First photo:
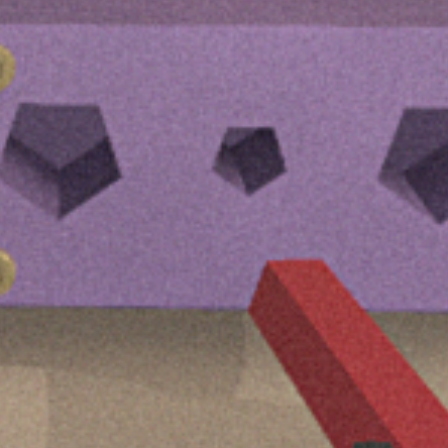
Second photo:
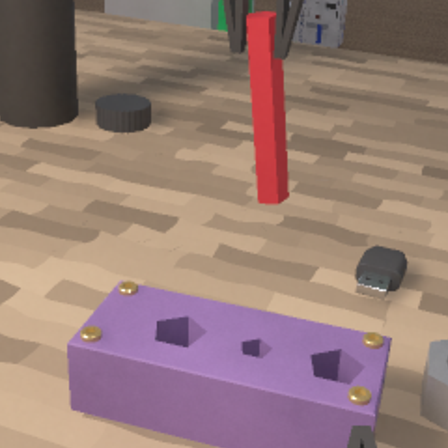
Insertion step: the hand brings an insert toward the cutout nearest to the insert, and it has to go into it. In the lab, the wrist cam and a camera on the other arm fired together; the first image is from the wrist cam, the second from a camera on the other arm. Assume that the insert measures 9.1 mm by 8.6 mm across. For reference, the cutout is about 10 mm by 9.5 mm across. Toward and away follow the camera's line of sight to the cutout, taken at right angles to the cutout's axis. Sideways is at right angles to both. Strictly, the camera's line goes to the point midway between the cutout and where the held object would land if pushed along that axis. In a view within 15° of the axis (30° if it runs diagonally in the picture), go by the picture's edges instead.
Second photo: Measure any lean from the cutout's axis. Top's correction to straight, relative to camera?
2° toward the camera.
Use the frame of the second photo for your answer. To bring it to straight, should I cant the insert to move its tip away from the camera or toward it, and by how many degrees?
Tip away from the camera, 2°
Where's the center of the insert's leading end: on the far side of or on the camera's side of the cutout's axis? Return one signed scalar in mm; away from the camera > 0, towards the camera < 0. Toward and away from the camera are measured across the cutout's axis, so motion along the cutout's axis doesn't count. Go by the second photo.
-1.2
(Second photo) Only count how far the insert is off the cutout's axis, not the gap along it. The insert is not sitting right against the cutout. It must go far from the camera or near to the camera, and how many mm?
Far from the camera, by 1.2 mm.
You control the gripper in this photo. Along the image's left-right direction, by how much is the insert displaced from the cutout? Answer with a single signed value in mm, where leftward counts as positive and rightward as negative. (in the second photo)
-1.2 mm
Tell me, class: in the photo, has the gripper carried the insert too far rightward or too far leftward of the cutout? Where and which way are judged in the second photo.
It has carried it too far rightward.
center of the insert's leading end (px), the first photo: (292, 296)
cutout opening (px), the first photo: (249, 158)
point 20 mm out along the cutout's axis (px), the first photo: (267, 205)
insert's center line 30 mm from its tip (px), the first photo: (391, 432)
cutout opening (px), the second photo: (255, 348)
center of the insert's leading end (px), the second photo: (271, 198)
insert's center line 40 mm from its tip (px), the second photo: (263, 54)
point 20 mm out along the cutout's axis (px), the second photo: (260, 293)
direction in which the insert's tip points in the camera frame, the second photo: [0.07, 0.90, 0.43]
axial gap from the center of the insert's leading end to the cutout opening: 52.0 mm
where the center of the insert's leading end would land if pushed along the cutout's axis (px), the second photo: (259, 350)
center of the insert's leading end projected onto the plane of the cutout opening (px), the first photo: (238, 151)
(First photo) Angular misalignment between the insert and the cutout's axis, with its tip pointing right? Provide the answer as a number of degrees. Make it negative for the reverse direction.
-7
